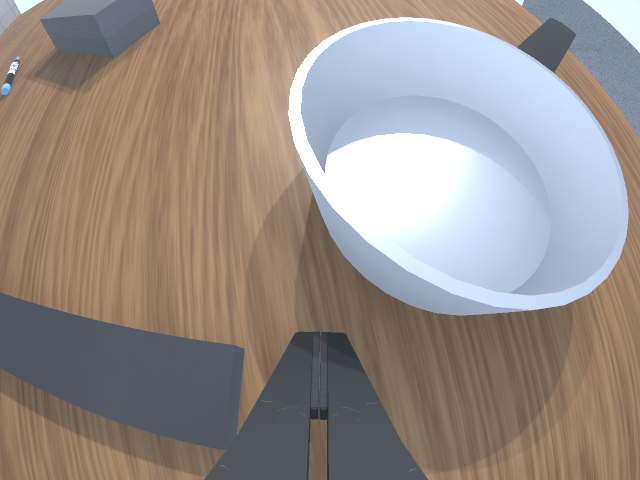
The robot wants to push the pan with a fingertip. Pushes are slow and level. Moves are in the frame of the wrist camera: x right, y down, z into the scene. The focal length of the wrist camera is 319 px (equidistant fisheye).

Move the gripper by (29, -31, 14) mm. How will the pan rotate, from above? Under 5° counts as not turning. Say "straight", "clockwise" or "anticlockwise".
straight
